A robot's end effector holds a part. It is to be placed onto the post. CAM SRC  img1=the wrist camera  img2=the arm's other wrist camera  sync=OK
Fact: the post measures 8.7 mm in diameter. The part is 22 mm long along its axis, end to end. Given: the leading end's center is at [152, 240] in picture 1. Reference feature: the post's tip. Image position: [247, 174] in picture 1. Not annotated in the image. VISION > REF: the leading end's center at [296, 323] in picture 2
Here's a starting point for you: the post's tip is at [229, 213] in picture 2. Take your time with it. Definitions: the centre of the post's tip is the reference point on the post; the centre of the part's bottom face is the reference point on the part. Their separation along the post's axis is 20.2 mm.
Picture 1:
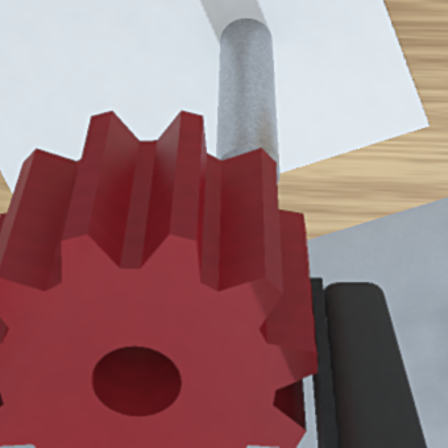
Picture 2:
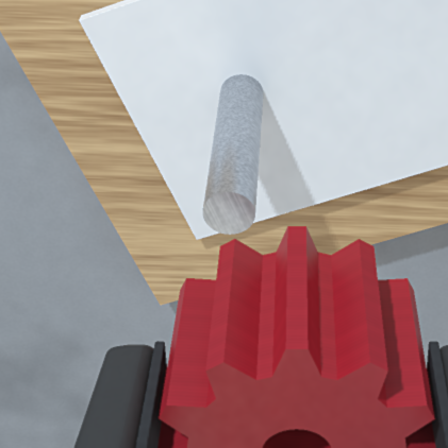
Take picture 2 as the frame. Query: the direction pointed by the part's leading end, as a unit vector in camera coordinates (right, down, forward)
[0.00, -0.46, 0.89]
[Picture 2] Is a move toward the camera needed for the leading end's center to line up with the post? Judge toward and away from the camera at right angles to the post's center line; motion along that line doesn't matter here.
Yes
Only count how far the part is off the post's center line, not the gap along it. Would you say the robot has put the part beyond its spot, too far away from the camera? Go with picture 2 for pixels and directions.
Yes
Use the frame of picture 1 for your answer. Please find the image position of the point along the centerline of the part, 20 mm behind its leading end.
[138, 364]
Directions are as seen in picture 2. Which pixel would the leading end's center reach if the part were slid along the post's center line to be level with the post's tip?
[297, 234]
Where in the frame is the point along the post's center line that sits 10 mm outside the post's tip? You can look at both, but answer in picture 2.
[224, 253]
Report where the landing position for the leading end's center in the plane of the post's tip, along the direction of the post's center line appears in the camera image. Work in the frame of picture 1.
[163, 146]
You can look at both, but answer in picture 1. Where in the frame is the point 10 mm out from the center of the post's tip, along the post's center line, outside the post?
[248, 219]
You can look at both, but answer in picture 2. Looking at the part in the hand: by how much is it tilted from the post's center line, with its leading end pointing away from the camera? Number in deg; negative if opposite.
0
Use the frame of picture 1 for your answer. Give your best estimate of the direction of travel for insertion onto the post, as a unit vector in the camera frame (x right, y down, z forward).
[0.02, -0.38, 0.92]
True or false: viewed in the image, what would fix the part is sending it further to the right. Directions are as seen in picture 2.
False
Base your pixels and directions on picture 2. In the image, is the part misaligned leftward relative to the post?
No
